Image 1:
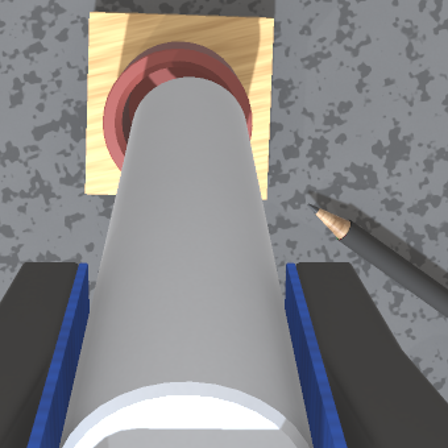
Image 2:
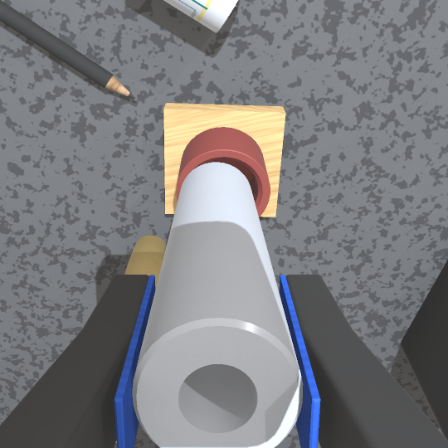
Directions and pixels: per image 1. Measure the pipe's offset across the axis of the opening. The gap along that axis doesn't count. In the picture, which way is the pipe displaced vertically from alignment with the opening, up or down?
Down

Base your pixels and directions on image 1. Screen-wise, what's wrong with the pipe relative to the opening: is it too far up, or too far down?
It's too far down on the screen.

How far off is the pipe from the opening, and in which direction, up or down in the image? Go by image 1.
1 mm down

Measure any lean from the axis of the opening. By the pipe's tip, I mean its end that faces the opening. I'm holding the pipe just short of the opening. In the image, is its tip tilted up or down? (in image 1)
Up

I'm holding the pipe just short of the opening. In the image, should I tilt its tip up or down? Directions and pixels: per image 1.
Down

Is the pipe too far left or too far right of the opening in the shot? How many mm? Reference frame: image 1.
Right, 4 mm

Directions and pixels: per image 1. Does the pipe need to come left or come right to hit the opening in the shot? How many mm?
Left, 4 mm
